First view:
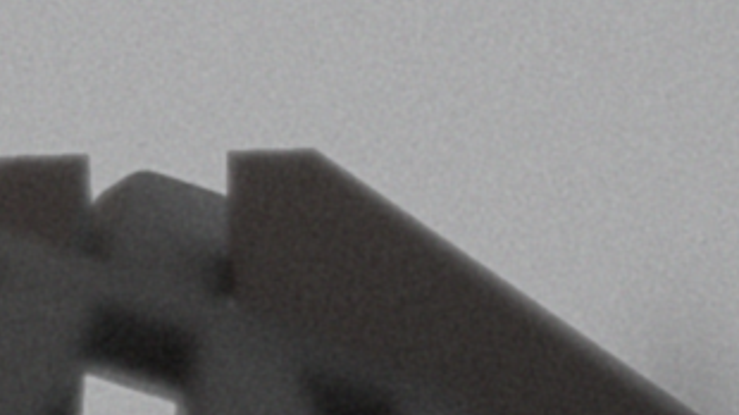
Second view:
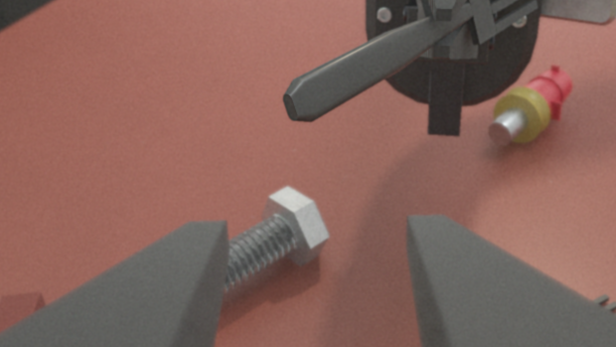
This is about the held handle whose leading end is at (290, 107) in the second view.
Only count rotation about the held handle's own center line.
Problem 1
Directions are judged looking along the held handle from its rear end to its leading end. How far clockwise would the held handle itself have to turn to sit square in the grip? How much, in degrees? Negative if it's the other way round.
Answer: -20
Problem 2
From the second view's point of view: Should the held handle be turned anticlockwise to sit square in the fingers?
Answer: no
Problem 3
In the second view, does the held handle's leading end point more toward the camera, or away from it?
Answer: toward
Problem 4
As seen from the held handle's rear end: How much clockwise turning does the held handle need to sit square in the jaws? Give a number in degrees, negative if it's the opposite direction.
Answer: -20
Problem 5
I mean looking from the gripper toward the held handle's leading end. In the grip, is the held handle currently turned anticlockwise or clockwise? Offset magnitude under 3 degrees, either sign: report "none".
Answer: clockwise
